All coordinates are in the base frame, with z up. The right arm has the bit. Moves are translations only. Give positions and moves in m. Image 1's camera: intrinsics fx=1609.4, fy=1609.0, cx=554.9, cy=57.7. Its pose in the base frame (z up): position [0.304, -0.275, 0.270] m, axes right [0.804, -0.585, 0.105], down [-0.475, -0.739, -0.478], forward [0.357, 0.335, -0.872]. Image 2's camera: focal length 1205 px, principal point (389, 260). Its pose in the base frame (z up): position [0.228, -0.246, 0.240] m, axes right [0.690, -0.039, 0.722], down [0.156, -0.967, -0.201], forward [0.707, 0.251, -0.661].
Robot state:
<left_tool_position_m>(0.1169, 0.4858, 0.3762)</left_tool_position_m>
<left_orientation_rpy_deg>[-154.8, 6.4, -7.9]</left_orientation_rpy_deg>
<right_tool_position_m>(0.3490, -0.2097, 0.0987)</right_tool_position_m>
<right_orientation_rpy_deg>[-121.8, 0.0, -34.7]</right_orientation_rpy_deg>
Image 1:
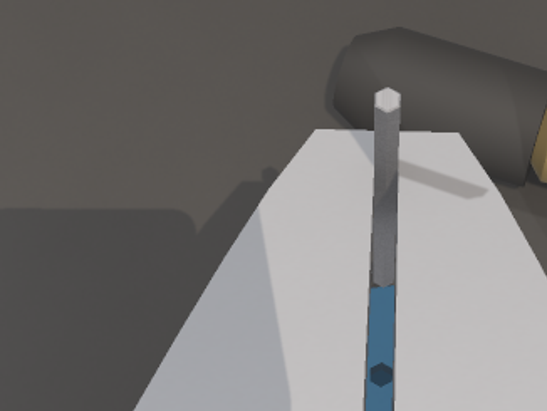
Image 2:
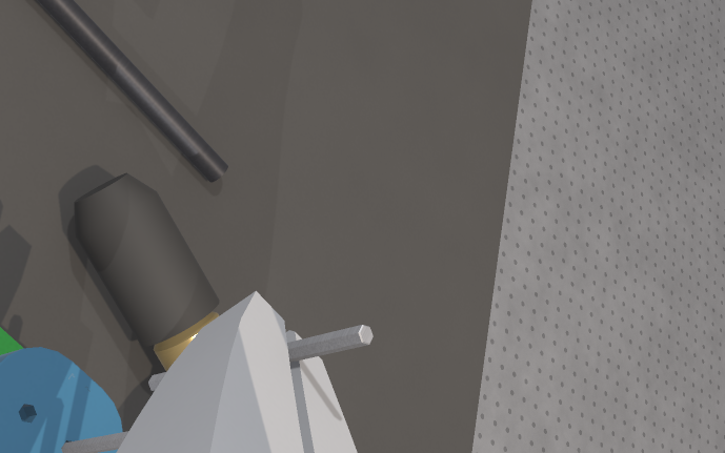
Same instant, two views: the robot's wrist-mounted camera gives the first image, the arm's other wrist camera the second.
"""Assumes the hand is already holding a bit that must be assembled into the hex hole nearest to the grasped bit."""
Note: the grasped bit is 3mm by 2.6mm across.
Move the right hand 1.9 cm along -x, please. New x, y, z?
(0.3300, -0.2097, 0.0987)

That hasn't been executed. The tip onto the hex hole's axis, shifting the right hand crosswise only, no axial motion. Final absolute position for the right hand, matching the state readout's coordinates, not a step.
(0.3490, -0.2099, 0.0987)
